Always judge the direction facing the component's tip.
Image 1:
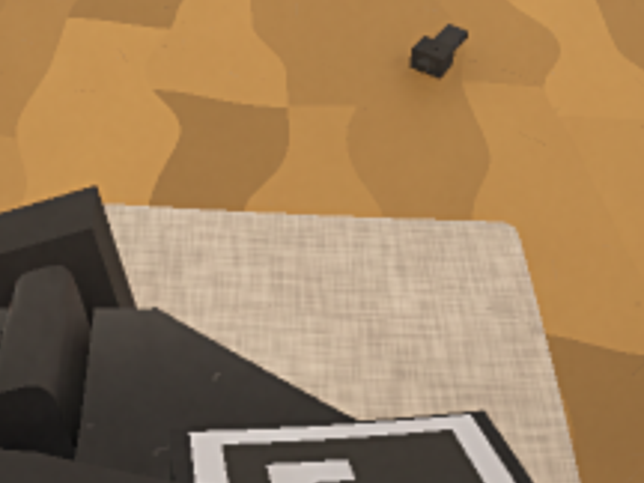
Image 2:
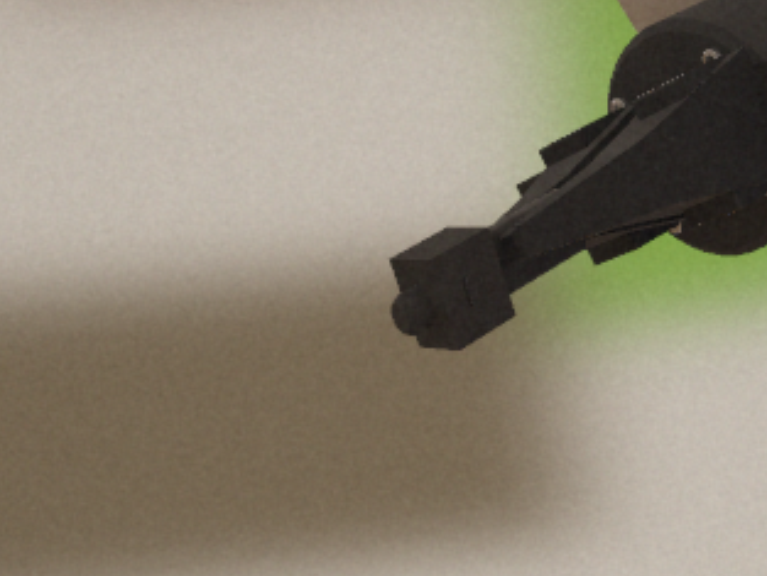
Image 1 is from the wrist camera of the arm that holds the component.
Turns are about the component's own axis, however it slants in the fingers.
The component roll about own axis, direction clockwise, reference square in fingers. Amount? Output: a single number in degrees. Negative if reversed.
+16.4

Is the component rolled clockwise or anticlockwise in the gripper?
Clockwise
